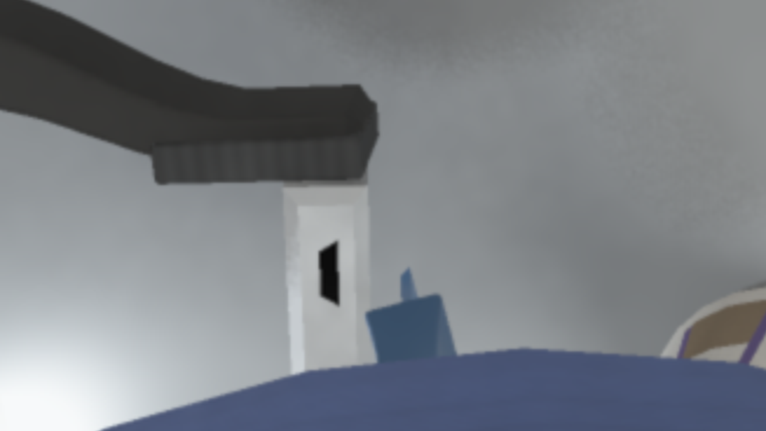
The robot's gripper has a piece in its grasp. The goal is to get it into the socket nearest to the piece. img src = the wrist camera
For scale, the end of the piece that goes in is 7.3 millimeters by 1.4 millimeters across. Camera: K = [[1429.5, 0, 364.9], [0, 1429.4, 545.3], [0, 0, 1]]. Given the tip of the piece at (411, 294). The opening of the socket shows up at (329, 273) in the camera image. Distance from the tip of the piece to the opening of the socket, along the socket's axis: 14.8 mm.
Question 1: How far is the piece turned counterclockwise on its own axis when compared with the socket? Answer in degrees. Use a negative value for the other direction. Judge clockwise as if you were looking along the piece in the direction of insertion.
15
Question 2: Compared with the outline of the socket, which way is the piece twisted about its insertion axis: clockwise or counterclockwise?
It's twisted counterclockwise.
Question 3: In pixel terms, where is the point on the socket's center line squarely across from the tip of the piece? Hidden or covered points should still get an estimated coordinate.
(327, 316)
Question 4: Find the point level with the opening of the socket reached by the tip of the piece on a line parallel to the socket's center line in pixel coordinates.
(407, 252)
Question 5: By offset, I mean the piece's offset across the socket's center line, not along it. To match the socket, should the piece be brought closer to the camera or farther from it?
Farther
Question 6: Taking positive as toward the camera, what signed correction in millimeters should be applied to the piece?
-2.7 mm
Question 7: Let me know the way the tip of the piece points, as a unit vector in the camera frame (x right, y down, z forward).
[0.01, -0.52, 0.85]
